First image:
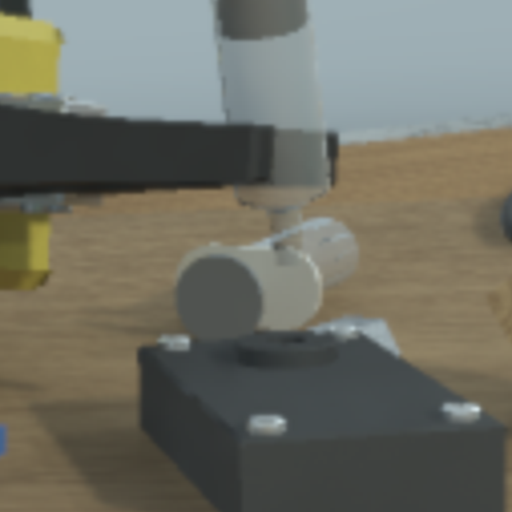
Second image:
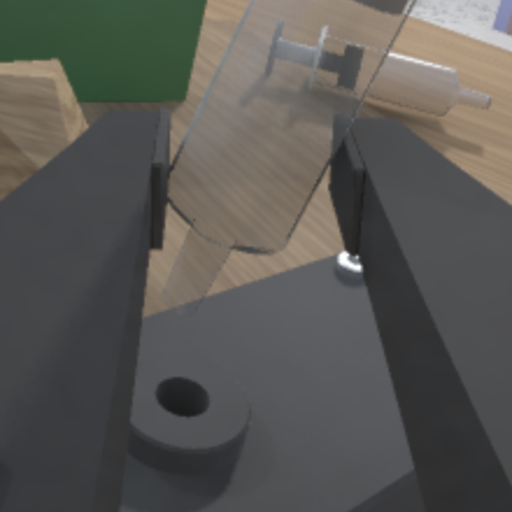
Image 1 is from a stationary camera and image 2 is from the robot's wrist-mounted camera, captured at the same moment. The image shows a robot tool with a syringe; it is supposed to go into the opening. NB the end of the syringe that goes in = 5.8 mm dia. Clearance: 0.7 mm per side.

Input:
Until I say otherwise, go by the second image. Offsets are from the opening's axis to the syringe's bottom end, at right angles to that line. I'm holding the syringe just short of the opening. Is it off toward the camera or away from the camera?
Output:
It's off toward the camera.
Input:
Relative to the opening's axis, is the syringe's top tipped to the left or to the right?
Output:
right
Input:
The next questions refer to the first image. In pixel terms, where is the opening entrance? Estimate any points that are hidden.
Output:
(285, 339)
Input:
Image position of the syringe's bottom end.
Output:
(290, 262)
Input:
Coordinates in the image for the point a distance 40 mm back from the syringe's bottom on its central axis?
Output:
(266, 49)
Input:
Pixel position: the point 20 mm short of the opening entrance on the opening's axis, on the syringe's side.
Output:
(284, 230)
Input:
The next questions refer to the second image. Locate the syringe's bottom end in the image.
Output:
(178, 302)
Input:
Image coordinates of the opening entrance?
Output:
(182, 396)
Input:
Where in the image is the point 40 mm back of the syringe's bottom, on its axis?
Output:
(324, 16)
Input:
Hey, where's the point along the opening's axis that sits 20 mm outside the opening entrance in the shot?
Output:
(215, 259)
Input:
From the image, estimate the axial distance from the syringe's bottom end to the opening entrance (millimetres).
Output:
13.6 mm
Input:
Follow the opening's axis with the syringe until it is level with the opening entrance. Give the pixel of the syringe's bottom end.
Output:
(157, 394)
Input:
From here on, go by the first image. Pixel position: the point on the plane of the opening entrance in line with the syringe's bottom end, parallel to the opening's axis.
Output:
(291, 336)
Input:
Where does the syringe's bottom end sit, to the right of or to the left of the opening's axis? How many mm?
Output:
right, 1.0 mm
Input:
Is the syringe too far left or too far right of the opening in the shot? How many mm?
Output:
Right, 1.0 mm
